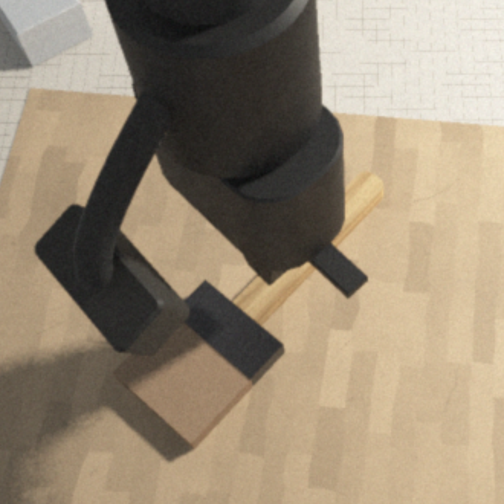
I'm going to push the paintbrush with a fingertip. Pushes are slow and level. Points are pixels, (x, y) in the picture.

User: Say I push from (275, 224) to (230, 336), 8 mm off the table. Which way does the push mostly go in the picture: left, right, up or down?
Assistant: down

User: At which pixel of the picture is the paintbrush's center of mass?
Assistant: (242, 318)

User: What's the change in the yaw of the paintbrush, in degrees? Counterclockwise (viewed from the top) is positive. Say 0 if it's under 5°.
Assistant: 0
